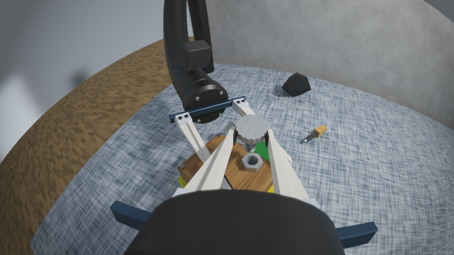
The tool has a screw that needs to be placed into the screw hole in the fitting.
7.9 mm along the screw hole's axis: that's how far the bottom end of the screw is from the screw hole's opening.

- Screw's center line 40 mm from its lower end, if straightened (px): [251, 120]
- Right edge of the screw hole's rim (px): [258, 160]
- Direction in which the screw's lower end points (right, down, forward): [0.07, 0.60, 0.80]
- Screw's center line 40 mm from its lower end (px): [251, 126]
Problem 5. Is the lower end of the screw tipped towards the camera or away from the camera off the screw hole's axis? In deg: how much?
Away, 11°
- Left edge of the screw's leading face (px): [244, 148]
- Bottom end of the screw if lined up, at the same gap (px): [252, 155]
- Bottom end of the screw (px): [249, 148]
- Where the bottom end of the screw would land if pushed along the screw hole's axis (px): [249, 153]
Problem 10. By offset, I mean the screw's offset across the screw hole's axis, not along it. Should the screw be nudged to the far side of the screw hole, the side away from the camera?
No
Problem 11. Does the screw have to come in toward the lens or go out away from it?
in
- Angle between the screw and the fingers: 55°
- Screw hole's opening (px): [252, 160]
